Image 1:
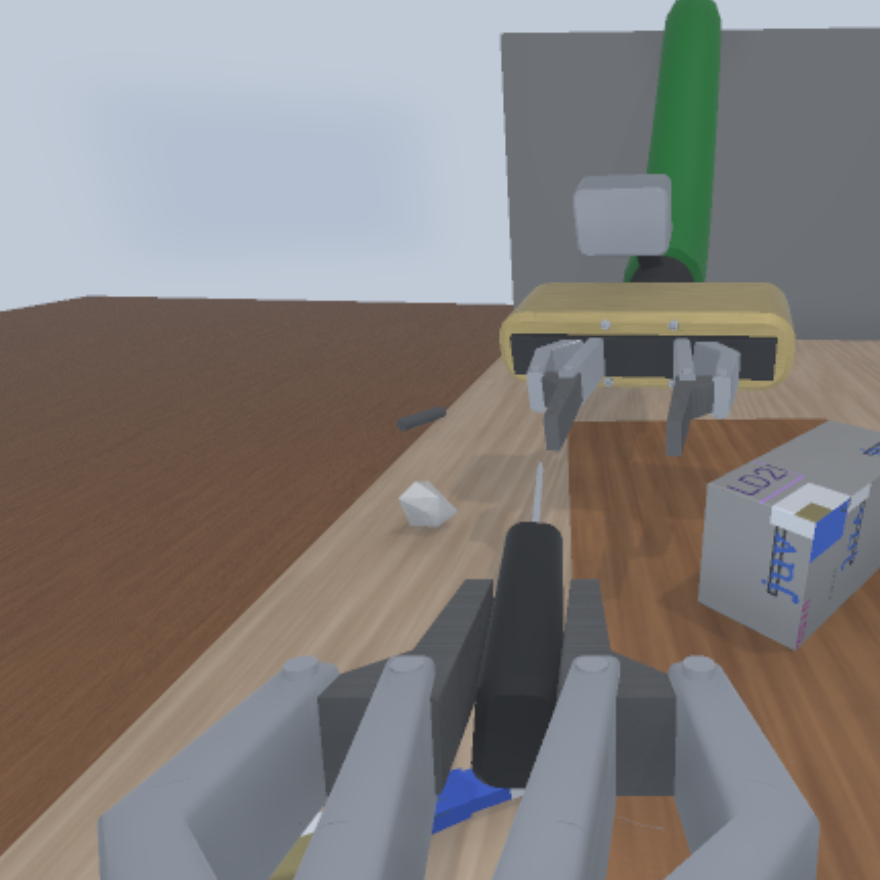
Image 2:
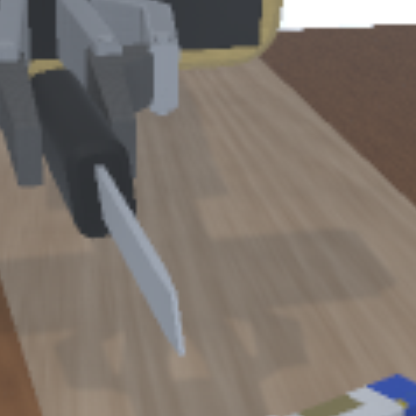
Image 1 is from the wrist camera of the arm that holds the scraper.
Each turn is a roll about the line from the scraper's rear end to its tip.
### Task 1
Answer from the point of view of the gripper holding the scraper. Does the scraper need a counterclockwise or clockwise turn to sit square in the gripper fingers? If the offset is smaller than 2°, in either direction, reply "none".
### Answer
counterclockwise
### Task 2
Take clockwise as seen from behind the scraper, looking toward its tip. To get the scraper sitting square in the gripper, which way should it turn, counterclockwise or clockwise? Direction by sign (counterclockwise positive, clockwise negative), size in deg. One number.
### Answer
7
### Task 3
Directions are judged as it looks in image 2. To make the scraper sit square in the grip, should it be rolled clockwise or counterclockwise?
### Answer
clockwise
